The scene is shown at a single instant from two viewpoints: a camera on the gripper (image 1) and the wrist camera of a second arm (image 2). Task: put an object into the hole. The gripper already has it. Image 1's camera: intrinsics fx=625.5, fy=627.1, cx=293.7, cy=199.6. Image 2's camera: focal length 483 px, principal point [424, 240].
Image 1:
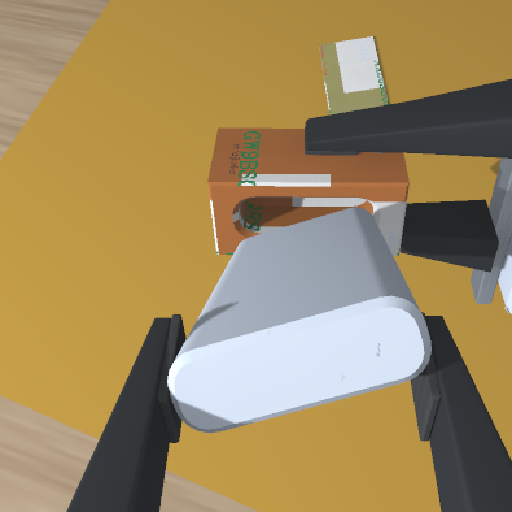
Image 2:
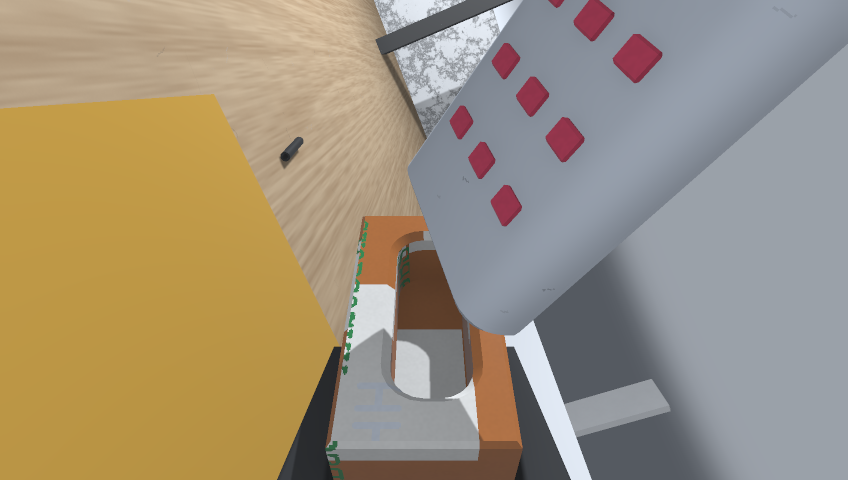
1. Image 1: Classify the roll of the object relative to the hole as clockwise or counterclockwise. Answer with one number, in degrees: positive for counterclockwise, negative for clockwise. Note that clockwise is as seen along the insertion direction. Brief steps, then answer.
Across its tip, its midline runs from [242, 263] to [371, 226]
Matched to the hole, that would run from [239, 244] to [374, 246]
So it's rolled about 17° counterclockwise
Answer: 17

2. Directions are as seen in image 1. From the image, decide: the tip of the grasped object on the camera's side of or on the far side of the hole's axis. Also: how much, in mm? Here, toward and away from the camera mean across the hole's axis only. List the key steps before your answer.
Image 1: tip at [306, 245], hole at [306, 219]
Image 2: tip at [455, 242], hole at [430, 301]
Let g be the gap along the axis, d the offset away from image 1's camera, and s the offset to the right in image 1
s ≈ 0.2 mm
In image 1 it looks 7.4 mm out along the axis: 0.67 g + 0.74 d = 7.4
In image 2 it looks 4.4 mm across the axis (right is positive): -1.0 d + 0.02 s = 4.4
Solving: g = 15.9 mm, d = -4.4 mm
Answer: Camera's side, 4.4 mm

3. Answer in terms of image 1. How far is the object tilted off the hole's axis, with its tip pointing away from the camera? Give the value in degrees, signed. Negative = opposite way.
32

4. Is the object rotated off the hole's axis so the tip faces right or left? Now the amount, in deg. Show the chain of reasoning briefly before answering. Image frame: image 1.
Tip at [306, 245]
50 mm back along its center line: [302, 299]
If it were straight, that would be at [305, 403]
The difference has a component of 3.6 px left
At about 4.66 px/mm, that's 3.6 / 4.66 = 0.8 mm
Its tail end leans asin(0.8 / 50) = 1° that way, so its tip points right
Answer: Right, 1°

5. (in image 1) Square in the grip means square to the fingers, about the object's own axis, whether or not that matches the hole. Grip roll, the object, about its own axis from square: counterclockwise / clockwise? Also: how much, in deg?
Counterclockwise, 16°

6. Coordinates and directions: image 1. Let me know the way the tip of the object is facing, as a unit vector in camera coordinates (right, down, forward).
[0.04, -0.15, 0.99]

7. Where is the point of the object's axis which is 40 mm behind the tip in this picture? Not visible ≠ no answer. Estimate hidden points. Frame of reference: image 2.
[621, 50]

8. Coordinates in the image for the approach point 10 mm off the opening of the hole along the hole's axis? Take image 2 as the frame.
[431, 264]

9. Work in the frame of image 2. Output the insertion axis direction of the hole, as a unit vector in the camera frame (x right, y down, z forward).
[0.00, 0.77, 0.64]

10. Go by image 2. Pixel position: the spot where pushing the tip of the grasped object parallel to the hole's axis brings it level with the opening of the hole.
[452, 301]

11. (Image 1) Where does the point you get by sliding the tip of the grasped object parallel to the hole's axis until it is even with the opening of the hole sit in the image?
[306, 208]

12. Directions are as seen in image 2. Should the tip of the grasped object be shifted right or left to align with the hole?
Left

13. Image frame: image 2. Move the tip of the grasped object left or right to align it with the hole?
Left

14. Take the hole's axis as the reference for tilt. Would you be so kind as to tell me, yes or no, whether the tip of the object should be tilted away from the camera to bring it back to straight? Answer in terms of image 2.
Yes

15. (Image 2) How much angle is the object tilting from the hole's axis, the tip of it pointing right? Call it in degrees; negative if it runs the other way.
-32

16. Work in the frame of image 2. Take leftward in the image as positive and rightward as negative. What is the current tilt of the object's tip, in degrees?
32°
